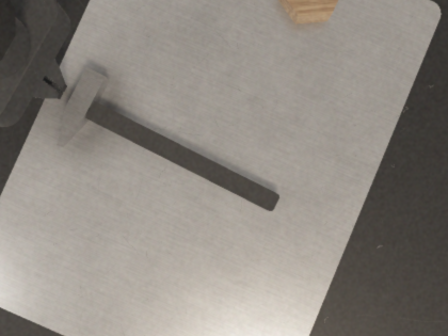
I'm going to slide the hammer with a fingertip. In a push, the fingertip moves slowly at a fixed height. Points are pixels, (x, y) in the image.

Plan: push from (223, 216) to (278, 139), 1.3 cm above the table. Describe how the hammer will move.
It slides, and turns counterclockwise by about 25° (seen from above).
